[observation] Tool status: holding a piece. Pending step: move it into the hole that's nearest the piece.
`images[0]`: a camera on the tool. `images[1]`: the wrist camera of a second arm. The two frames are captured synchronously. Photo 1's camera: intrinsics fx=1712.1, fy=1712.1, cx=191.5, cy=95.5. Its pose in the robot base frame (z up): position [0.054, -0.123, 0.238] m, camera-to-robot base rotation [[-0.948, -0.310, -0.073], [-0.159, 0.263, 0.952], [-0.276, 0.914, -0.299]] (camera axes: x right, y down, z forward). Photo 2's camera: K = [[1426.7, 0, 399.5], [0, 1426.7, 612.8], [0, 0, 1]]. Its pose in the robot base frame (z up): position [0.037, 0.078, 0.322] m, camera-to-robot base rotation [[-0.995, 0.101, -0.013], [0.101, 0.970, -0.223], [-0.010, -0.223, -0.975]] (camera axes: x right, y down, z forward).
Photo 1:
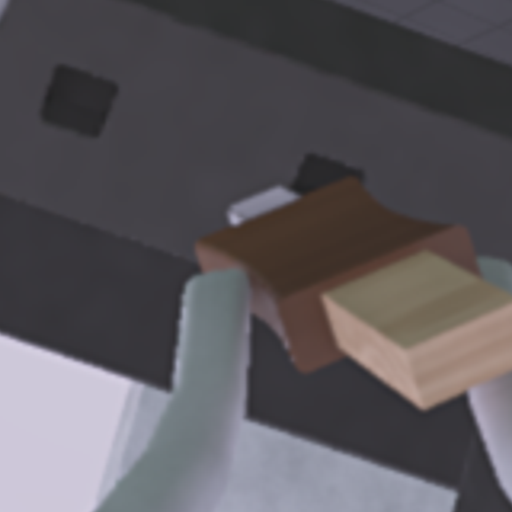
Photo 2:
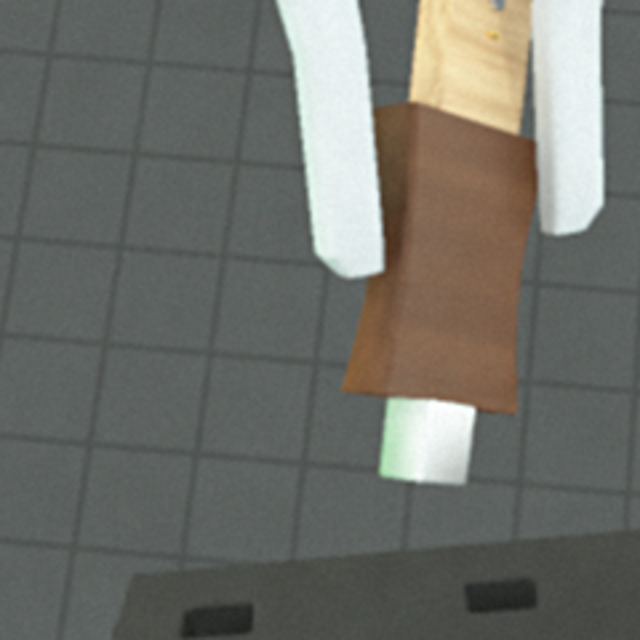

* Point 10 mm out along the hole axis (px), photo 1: (327, 234)
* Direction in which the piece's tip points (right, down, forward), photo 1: [-0.26, -0.11, 0.96]
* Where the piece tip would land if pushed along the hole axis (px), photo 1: (265, 170)
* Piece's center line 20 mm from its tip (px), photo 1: (333, 267)
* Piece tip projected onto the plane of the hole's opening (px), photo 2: (432, 600)
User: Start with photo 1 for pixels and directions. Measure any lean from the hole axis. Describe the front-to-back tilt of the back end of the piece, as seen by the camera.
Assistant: Leaning toward the camera
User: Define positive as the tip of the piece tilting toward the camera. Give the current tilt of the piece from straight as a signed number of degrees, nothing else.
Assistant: -16
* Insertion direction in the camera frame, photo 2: [0.08, 0.88, 0.46]
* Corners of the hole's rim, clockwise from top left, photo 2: (463, 581), (532, 575), (540, 606), (468, 612)
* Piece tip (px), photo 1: (263, 224)
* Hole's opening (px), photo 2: (501, 593)
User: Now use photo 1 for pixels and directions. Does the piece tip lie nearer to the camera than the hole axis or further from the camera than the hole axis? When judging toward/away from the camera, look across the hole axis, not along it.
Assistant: Nearer
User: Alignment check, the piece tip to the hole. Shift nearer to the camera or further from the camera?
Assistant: Further
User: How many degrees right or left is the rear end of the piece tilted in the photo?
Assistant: 19° right.
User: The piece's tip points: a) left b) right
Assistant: a
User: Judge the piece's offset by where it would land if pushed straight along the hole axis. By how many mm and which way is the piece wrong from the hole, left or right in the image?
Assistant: 6 mm left
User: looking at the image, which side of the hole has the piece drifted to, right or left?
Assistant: left
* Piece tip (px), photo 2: (422, 481)
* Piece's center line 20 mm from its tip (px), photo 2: (448, 259)
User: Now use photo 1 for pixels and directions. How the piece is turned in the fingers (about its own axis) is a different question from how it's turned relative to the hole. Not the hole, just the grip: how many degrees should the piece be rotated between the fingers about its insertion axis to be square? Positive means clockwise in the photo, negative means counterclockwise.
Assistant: 15°
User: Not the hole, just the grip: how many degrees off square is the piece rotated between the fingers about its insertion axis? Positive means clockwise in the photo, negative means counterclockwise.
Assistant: -15°
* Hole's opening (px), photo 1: (325, 189)
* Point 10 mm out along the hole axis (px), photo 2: (495, 497)
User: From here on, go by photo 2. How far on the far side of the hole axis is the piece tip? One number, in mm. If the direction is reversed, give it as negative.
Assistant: 0
